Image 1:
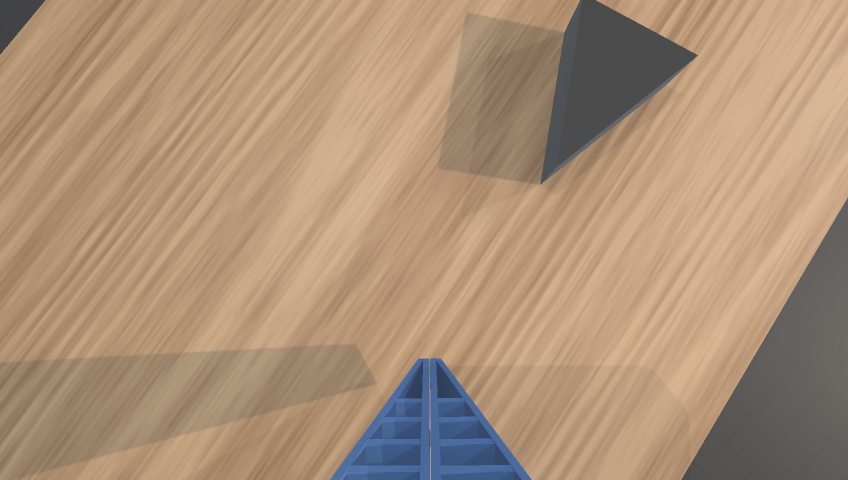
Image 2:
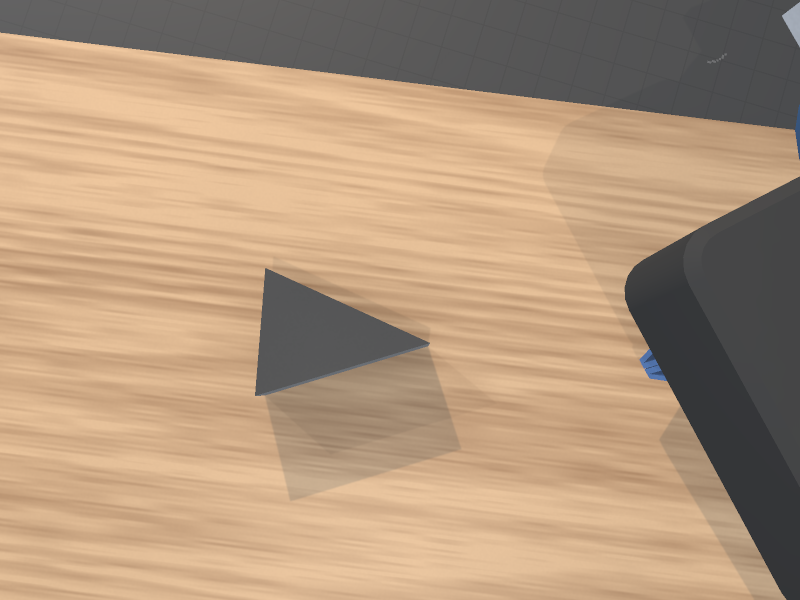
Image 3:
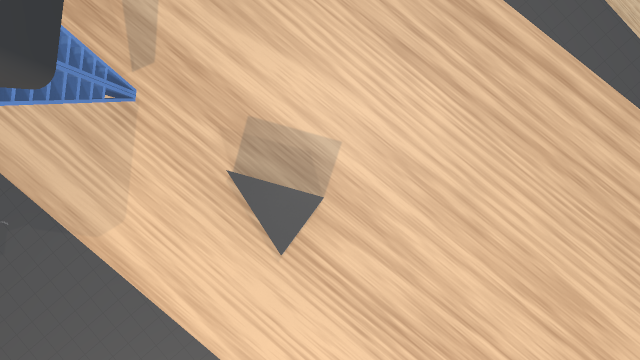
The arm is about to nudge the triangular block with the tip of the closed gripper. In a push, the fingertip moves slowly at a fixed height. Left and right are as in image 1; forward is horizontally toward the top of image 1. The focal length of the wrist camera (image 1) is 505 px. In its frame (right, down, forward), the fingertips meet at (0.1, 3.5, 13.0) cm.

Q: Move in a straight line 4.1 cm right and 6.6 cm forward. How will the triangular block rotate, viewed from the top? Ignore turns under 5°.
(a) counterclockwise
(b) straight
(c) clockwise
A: b

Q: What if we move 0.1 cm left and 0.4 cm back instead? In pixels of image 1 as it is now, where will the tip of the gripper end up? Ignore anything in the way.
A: (424, 393)
